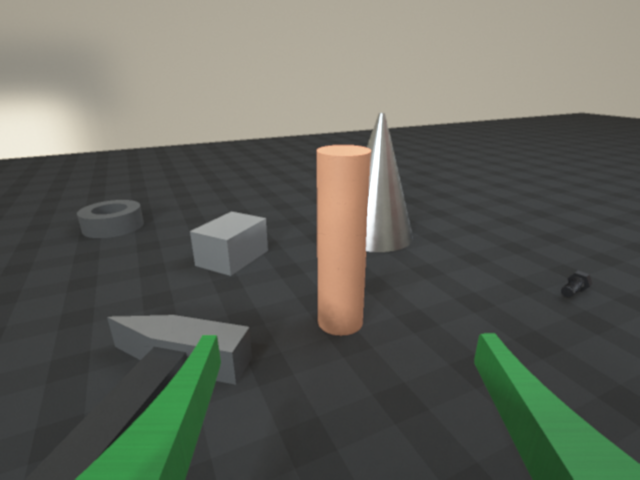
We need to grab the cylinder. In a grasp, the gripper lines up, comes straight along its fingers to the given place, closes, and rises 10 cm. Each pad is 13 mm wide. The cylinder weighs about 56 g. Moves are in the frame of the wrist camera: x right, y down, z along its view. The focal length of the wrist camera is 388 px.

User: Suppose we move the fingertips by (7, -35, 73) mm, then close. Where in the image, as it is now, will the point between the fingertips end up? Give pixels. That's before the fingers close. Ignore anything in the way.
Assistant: (350, 247)

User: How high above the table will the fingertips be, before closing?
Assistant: 54 mm

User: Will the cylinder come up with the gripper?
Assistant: No.
